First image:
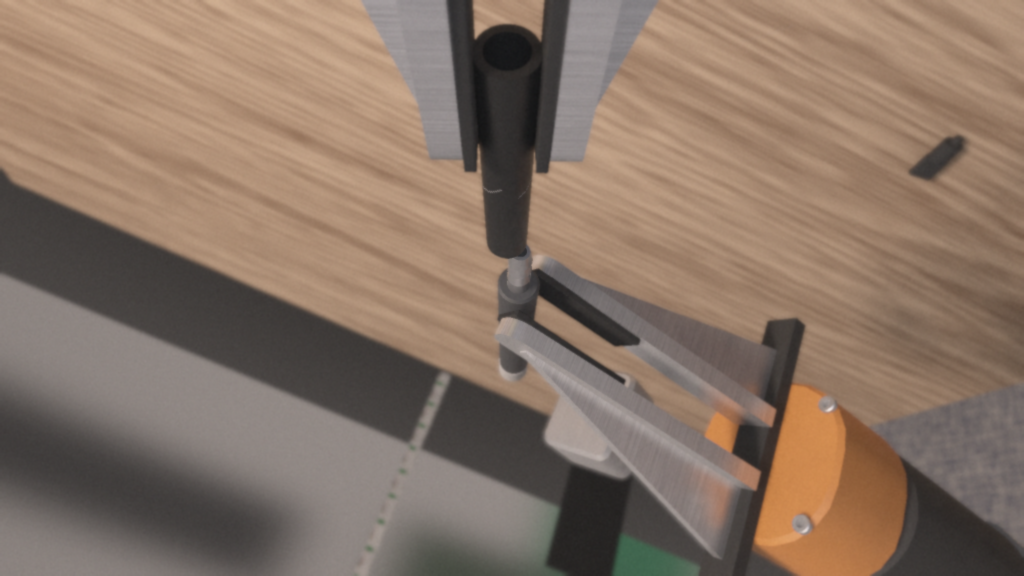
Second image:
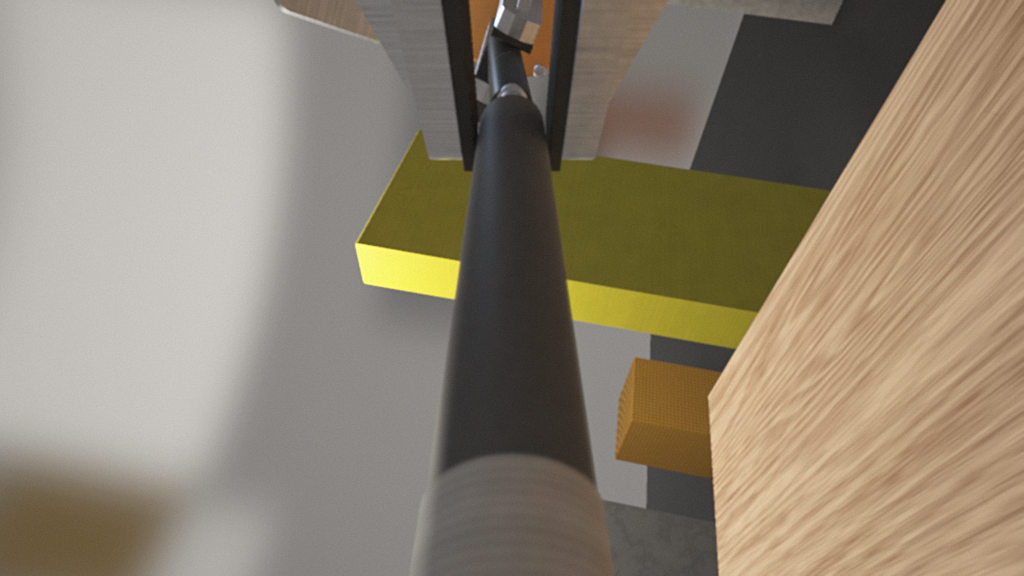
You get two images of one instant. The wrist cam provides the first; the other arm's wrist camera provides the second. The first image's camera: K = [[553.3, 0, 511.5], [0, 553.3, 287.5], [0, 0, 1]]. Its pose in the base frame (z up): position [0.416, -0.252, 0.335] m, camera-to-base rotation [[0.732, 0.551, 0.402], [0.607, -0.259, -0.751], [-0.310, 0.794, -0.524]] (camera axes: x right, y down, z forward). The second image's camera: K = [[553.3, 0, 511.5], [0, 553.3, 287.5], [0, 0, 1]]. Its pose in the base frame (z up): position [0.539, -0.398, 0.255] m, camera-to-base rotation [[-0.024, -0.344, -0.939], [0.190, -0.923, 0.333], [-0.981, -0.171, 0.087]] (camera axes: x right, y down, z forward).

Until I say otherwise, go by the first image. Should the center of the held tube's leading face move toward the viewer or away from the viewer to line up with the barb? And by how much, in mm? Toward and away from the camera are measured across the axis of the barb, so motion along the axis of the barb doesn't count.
Toward, 1.1 mm
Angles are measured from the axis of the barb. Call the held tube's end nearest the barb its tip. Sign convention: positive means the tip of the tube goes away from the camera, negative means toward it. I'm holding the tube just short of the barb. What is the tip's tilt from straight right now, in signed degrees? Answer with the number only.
3
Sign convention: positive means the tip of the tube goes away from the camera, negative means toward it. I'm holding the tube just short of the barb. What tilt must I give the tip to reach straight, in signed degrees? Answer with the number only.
-3
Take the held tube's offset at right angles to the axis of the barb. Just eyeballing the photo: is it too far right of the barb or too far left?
It's too far left.
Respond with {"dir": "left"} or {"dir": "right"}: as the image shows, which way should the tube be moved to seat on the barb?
{"dir": "right"}
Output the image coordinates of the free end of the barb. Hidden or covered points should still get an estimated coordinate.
(520, 251)
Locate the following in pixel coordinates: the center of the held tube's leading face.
(506, 240)
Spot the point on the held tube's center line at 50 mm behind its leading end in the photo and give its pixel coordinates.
(507, 56)
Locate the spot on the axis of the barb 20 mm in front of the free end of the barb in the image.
(524, 198)
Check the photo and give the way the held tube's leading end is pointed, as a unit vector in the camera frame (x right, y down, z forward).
[-0.01, 0.35, 0.94]
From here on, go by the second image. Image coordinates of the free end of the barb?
(512, 95)
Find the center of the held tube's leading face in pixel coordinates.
(511, 109)
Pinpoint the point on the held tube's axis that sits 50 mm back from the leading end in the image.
(503, 46)
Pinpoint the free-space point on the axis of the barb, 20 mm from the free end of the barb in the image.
(512, 68)
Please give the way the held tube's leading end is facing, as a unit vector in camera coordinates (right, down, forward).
[0.04, 0.58, -0.81]
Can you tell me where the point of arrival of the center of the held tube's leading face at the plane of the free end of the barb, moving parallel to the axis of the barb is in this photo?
(511, 112)
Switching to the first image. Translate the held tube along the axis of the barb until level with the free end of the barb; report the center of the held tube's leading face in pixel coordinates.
(506, 245)
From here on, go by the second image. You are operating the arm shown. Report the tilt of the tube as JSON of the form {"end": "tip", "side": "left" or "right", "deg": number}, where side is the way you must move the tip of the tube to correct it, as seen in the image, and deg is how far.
{"end": "tip", "side": "left", "deg": 2}
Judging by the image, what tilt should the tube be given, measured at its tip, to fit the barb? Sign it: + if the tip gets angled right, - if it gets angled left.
-2°
